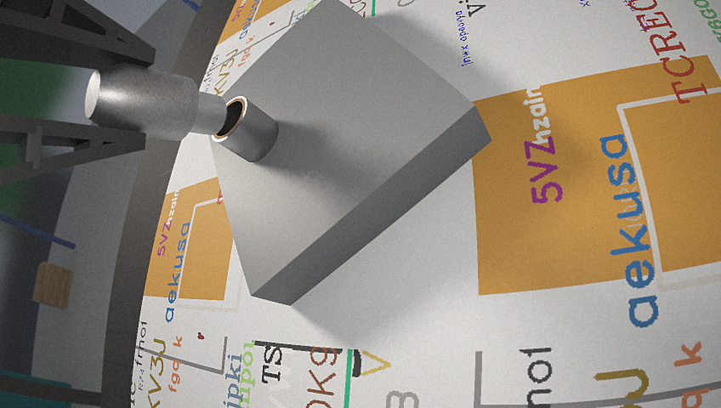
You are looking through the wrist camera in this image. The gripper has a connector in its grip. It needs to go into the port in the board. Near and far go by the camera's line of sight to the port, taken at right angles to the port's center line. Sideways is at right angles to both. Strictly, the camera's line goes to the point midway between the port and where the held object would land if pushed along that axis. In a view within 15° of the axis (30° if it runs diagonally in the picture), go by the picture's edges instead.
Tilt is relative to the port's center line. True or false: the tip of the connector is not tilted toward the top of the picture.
False
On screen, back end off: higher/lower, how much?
Lower, 18.1°
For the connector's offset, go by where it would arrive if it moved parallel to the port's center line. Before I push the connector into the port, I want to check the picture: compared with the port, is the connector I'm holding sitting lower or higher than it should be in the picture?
lower
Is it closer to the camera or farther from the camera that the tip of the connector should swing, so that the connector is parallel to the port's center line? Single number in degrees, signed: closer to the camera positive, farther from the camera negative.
11.9
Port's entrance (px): (228, 118)
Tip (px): (219, 116)
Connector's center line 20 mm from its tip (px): (163, 105)
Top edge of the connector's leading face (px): (224, 103)
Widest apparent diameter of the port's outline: 41 px
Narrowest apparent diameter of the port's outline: 18 px
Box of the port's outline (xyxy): [215, 101, 242, 136]
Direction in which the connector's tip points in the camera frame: [0.53, 0.00, 0.85]
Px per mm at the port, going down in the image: 3.2
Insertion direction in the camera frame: [0.52, 0.36, 0.77]
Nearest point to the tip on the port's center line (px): (219, 112)
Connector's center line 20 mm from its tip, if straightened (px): (169, 82)
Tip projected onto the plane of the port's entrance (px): (227, 122)
